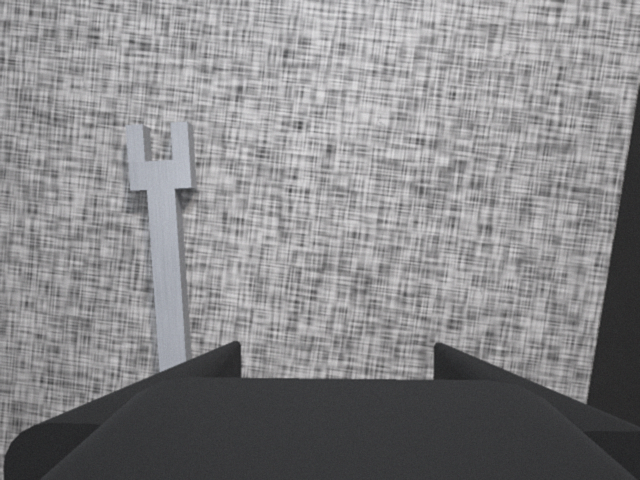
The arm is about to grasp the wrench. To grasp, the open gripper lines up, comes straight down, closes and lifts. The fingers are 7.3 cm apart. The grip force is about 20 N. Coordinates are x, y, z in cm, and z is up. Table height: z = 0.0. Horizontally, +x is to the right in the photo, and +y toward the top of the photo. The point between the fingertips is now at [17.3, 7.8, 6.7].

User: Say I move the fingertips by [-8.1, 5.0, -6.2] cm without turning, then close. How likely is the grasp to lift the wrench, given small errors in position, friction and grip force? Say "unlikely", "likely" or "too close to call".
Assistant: likely

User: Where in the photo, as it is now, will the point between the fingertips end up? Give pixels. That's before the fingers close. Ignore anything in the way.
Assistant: [185, 226]
